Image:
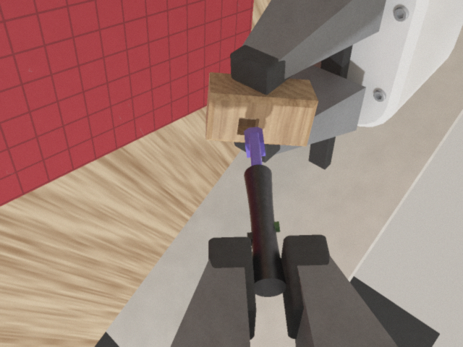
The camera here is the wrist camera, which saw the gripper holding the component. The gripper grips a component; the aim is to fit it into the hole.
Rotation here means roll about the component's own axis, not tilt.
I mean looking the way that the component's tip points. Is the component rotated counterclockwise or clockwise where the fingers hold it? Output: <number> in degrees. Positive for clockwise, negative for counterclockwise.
-7.2
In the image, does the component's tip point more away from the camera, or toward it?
Away
